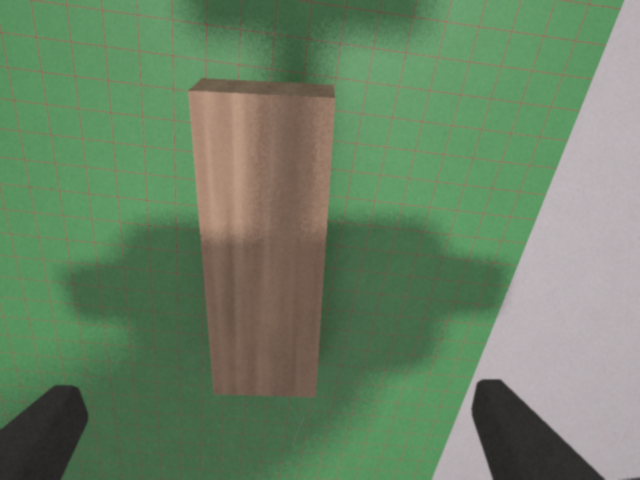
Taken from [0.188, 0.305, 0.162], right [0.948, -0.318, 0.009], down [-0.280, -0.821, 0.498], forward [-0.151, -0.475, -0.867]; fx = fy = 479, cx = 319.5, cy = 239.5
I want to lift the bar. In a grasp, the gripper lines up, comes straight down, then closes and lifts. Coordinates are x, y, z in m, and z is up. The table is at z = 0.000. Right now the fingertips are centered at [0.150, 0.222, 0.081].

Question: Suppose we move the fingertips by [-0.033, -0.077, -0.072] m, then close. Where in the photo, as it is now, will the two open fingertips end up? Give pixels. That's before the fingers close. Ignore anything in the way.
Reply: [180, 404] and [385, 401]

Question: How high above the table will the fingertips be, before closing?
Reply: 0.009 m

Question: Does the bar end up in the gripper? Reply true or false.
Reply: false

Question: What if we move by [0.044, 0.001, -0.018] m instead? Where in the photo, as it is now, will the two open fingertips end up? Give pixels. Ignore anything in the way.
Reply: [260, 304] and [623, 299]

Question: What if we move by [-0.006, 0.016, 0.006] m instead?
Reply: [6, 383] and [442, 377]
